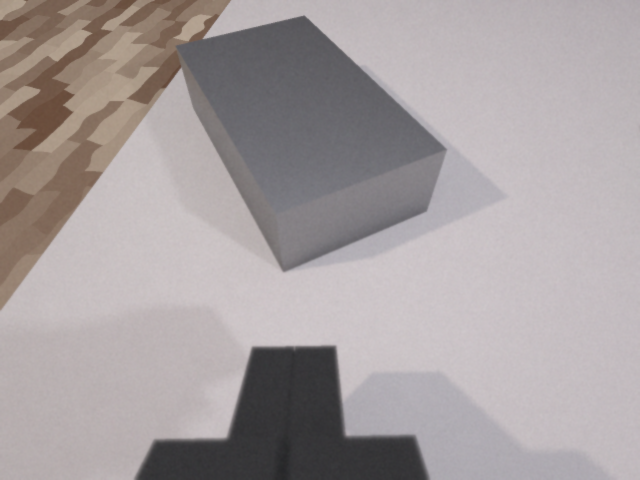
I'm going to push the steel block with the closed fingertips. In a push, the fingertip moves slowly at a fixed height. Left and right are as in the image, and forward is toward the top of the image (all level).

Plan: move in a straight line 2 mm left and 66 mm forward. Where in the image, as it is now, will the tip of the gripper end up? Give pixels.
[296, 178]

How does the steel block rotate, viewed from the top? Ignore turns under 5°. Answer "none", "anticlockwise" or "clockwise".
none
